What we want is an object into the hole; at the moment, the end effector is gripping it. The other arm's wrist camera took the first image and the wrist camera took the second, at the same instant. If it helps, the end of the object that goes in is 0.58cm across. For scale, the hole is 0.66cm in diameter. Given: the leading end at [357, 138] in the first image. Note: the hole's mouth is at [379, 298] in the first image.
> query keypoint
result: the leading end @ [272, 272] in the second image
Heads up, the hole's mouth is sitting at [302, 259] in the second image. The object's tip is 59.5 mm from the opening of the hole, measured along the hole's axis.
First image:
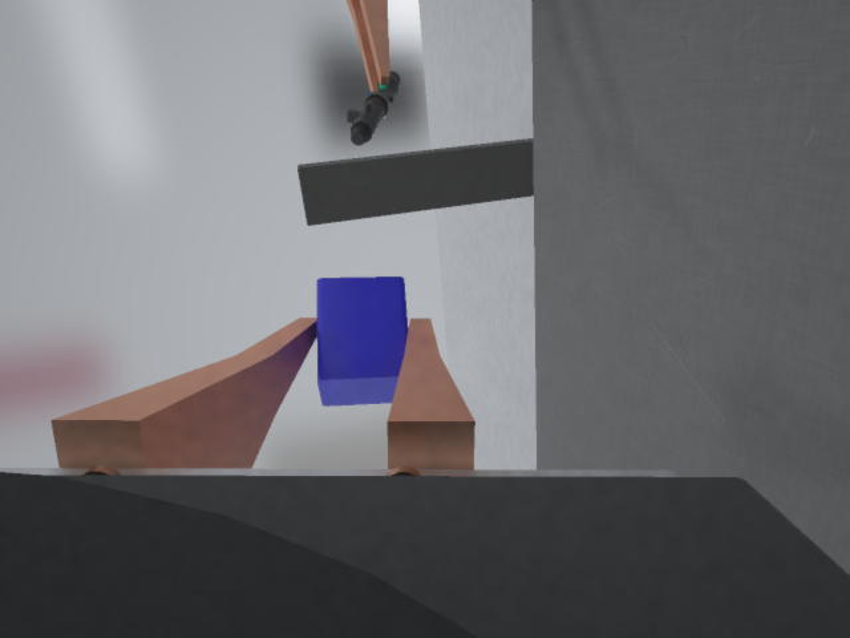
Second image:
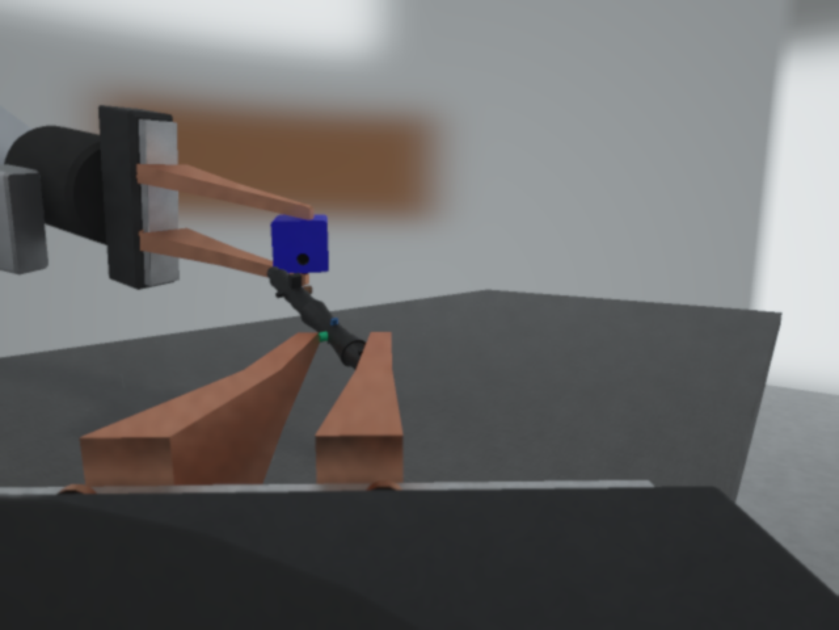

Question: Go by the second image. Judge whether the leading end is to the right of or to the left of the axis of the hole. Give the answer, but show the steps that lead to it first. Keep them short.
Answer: Leading end at [272, 272], hole at [302, 259]
Gap along the axis ≈ 59.5 mm
Pushed straight in, it lands at [283, 249]
Its miss has a component of 18.8 px left
Scale that way ≈ 1.99 px/mm
Offset = 18.8 / 1.99 = 9.4 mm
Answer: Left

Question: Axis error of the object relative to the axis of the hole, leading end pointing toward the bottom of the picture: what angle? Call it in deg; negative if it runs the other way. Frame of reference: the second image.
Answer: -14

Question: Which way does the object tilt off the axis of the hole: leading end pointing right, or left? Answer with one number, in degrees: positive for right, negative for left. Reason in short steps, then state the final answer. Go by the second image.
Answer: Leading end at [272, 272]
50 mm back along its center line: [330, 329]
If it were straight, that would be at [257, 303]
The difference has a component of 69.1 px right
At about 3.1 px/mm, that's 69.1 / 3.1 = 22.3 mm
Its rear end leans asin(22.3 / 50) = 26° that way, so its leading end points left
Answer: -26

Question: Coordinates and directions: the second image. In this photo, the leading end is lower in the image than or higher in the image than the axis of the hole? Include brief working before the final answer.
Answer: Leading end at [272, 272], hole at [302, 259]
Gap along the axis ≈ 59.5 mm
Pushed straight in, it lands at [283, 249]
Its miss has a component of 10.6 px toward the top of the picture
Scale that way ≈ 1.93 px/mm
Offset = 10.6 / 1.93 = 5.5 mm
Answer: Higher
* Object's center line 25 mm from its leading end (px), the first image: [370, 116]
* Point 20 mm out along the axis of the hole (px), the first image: [376, 246]
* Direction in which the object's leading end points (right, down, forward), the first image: [-0.11, 0.61, -0.78]
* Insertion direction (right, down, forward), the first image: [0.08, 0.91, -0.40]
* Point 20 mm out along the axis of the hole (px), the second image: [301, 266]
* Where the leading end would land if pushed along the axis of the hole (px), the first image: [363, 285]

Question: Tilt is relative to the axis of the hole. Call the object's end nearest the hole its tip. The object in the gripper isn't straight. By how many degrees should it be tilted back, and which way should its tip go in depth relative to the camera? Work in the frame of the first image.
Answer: 28°, tip away from the camera

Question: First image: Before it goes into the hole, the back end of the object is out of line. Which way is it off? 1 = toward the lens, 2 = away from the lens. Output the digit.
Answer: 2
